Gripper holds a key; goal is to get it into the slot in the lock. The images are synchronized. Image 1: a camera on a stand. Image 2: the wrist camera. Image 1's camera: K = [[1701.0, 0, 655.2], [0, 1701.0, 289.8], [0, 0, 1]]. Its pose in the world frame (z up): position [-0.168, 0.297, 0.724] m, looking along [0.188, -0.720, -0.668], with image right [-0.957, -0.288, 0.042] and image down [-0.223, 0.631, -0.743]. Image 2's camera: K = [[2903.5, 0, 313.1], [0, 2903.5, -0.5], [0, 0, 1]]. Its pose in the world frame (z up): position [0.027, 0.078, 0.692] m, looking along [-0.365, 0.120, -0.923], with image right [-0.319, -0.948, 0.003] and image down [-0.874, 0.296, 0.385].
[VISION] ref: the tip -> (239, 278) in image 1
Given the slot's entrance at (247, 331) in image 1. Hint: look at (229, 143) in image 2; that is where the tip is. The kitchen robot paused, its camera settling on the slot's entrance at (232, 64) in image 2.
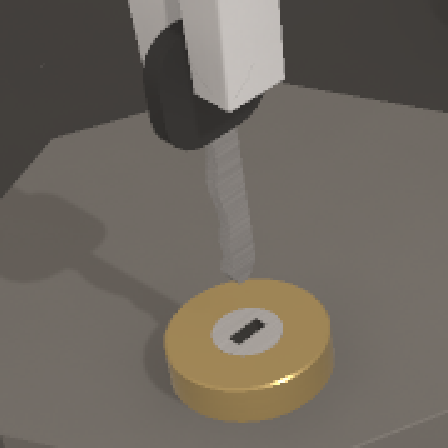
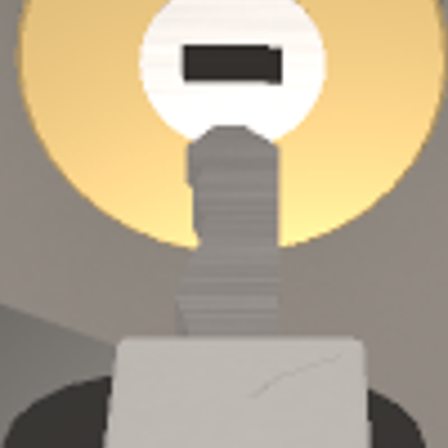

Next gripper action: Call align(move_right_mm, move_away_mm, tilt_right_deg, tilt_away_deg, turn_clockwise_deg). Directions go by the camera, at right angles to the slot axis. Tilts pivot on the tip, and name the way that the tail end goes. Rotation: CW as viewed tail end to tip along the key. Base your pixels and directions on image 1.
align(0.0, -0.1, 0, 0, 0)
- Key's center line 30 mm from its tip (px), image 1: (216, 137)
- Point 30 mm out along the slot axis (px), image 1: (226, 198)
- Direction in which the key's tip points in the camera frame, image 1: [-0.04, 0.74, 0.67]
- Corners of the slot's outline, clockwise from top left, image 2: (182, 44), (282, 45), (282, 83), (182, 82)
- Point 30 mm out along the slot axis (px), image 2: (220, 278)
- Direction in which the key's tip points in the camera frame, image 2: [-0.01, -0.39, 0.92]
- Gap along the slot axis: 12.3 mm
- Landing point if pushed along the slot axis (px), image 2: (234, 63)
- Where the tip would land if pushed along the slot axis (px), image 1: (247, 331)
